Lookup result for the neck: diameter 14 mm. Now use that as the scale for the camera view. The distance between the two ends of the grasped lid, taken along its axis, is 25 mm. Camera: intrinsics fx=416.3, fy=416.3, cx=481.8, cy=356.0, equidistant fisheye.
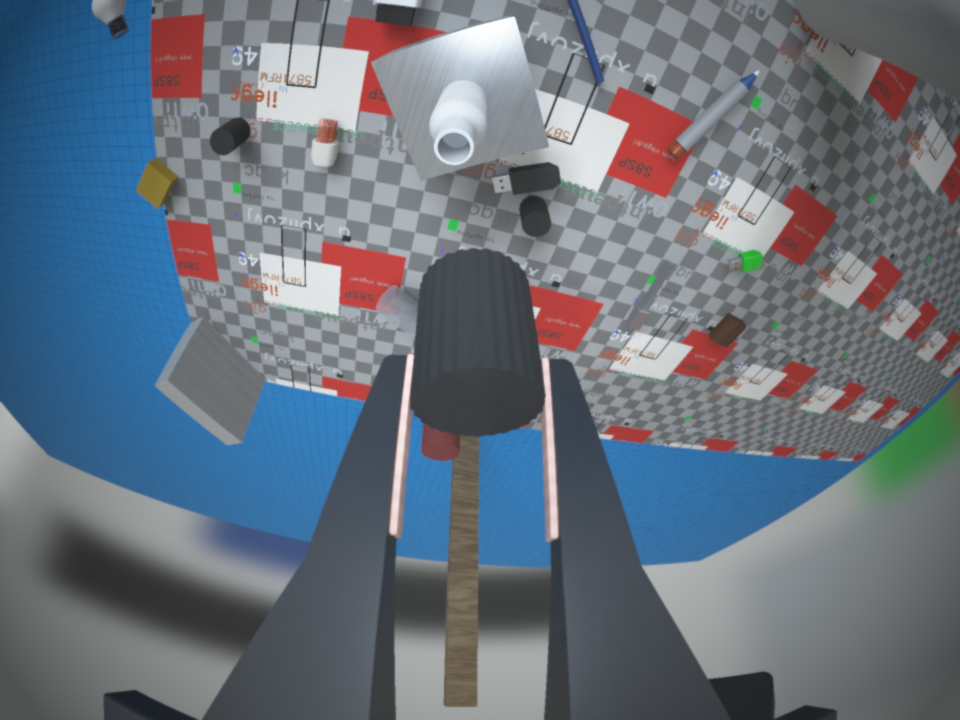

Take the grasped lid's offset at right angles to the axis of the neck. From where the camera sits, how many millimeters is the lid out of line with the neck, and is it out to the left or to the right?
8.7 mm, to the right

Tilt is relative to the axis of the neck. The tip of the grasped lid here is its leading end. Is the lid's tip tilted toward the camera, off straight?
Yes.

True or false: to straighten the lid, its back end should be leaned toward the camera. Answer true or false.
true

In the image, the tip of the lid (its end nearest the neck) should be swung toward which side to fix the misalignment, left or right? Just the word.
right

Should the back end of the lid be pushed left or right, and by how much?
Left, 3°

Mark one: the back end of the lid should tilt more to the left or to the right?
left
